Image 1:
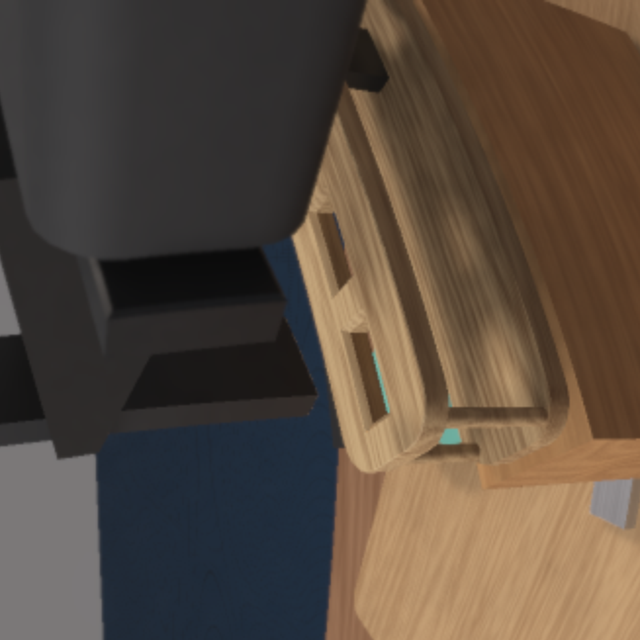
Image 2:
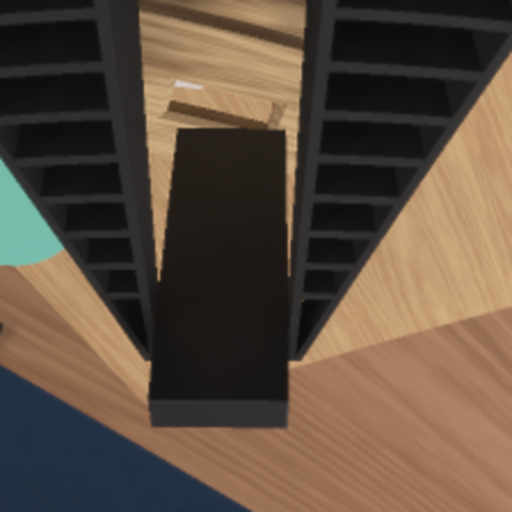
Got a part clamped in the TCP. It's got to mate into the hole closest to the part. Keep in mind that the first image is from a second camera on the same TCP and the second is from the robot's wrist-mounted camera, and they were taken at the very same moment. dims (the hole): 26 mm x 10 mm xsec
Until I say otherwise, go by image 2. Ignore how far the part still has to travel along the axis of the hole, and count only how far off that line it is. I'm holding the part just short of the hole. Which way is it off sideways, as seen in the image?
Right.
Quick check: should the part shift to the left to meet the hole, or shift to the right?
It should shift to the left.
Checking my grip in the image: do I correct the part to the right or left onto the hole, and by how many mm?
Left, 2.8 mm
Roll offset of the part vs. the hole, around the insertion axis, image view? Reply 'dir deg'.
ccw 16
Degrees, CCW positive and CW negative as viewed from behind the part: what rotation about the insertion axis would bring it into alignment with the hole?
-16°
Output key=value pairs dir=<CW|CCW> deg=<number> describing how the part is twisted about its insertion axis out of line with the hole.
dir=CCW deg=16
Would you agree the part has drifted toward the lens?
Yes
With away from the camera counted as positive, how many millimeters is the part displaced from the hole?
-6.5 mm
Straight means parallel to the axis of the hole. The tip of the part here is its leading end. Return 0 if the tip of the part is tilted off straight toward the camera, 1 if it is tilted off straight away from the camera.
0
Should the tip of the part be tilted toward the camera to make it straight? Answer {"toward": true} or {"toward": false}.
{"toward": false}
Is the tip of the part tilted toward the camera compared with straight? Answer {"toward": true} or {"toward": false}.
{"toward": true}
